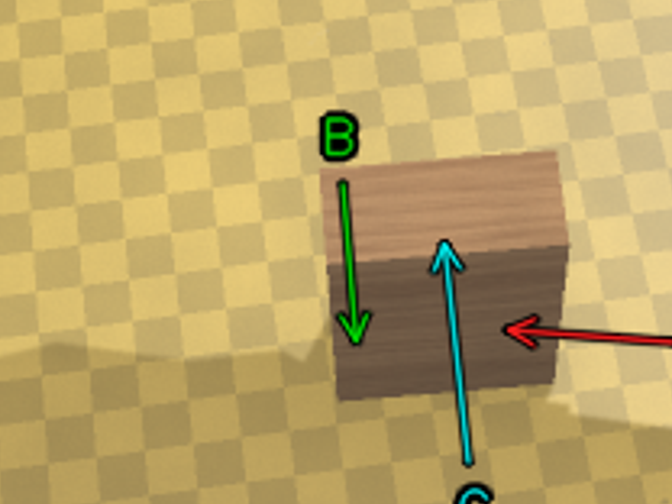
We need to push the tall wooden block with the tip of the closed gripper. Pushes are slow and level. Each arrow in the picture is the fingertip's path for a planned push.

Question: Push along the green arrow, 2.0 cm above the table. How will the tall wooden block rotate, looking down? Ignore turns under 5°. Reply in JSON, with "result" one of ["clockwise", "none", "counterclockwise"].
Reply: {"result": "counterclockwise"}
